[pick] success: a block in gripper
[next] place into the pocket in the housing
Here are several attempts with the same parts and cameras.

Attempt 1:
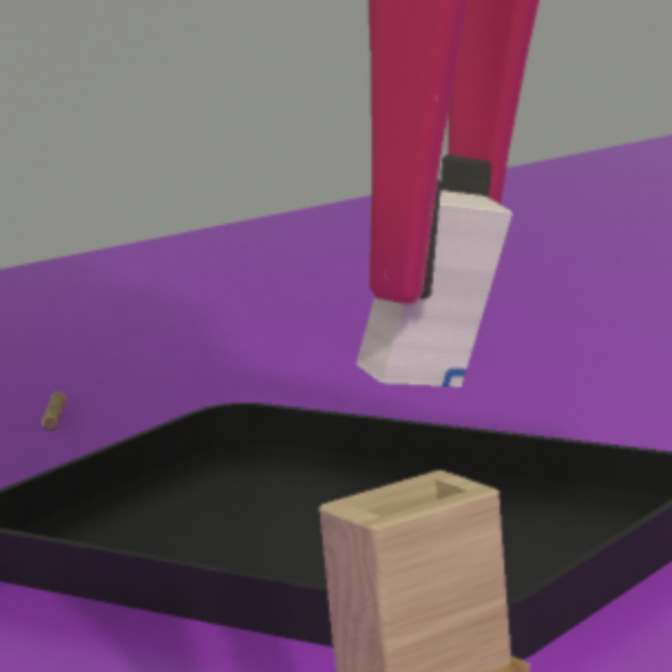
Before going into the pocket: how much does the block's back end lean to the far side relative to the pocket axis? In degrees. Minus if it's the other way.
-3

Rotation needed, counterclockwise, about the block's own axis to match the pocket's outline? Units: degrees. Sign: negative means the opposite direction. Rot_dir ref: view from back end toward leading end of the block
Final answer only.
1

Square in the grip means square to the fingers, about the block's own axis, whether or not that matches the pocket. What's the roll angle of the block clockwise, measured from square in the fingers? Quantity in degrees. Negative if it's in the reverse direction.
30

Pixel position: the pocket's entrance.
(408, 497)

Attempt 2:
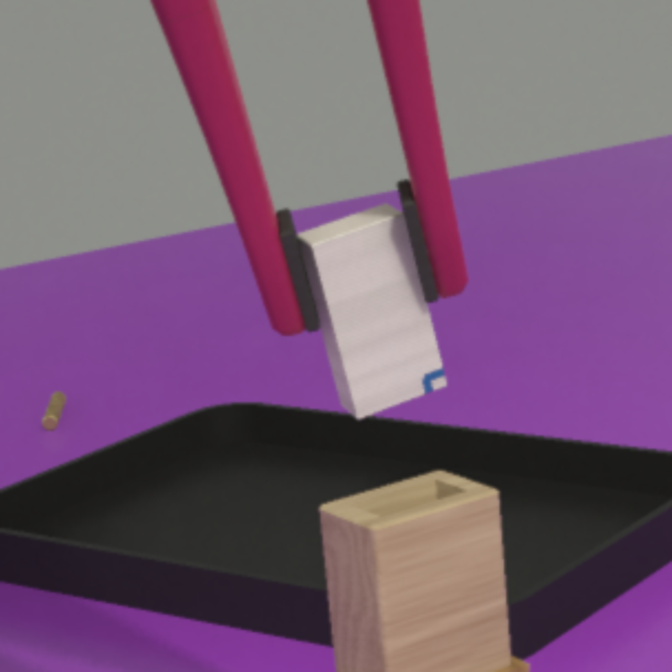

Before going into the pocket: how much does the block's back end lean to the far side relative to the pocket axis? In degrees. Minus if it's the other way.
-7

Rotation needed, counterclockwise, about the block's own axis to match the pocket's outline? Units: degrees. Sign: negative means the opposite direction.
14

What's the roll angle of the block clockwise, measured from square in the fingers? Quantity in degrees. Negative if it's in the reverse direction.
-18

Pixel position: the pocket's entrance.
(408, 497)

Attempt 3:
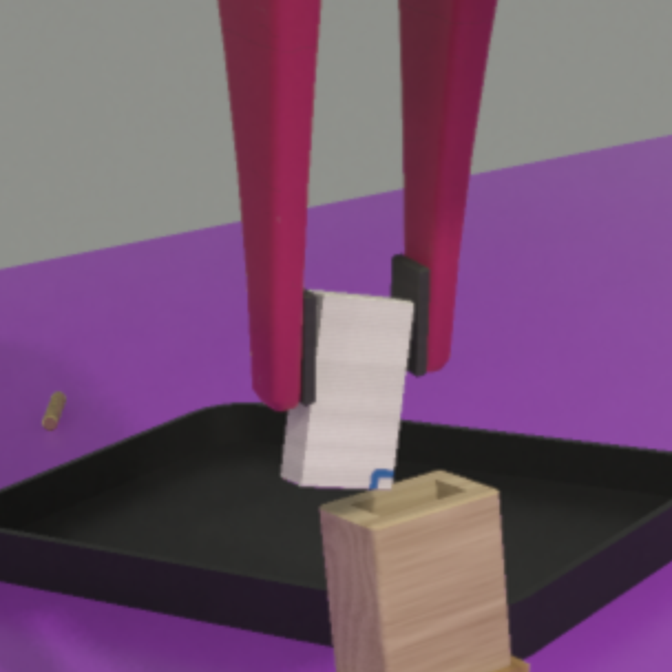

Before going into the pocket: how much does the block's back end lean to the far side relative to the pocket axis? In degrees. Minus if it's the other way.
9

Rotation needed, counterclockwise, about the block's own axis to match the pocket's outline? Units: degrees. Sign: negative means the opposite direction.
7

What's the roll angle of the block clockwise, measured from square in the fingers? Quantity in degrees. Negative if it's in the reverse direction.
7

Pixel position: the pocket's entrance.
(408, 497)

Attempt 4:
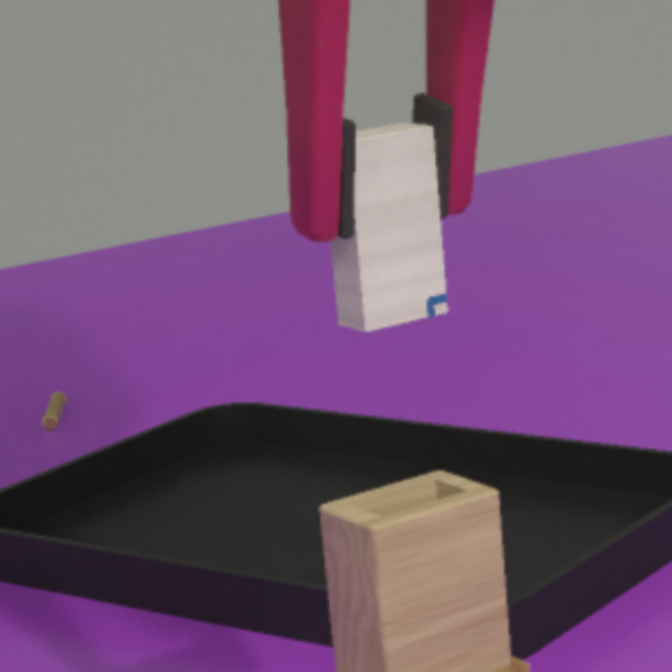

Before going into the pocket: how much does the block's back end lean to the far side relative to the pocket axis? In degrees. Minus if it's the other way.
0

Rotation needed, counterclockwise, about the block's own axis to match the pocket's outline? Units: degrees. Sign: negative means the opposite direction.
0

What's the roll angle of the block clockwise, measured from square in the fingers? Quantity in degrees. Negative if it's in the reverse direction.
0

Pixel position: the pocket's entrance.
(408, 497)

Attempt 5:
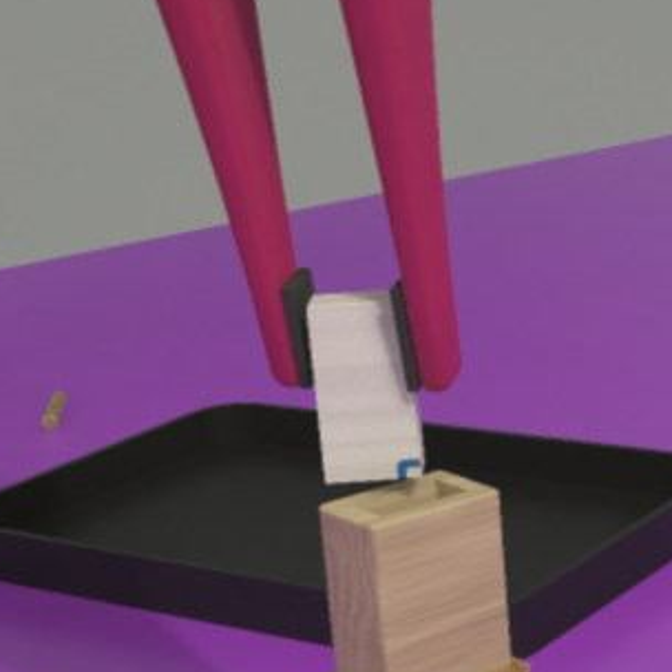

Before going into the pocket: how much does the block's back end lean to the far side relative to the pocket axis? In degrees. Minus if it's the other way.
-1

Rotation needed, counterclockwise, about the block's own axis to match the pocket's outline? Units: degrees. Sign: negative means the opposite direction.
38

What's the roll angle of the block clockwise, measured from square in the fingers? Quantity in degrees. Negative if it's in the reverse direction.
-20

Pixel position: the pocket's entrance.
(408, 497)

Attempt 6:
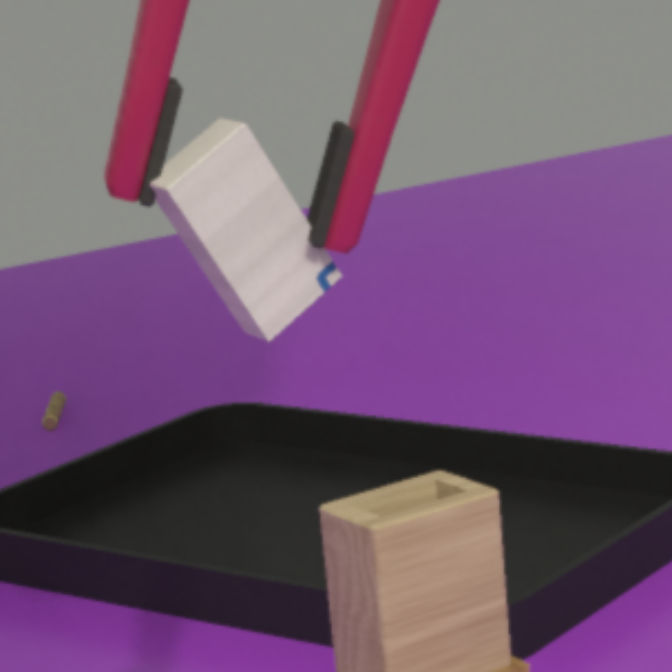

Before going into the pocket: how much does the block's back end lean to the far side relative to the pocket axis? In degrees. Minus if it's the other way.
-17

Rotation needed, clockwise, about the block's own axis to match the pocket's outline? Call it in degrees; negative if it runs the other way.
-2

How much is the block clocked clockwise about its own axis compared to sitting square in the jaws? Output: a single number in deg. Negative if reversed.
-30

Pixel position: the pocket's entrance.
(408, 497)
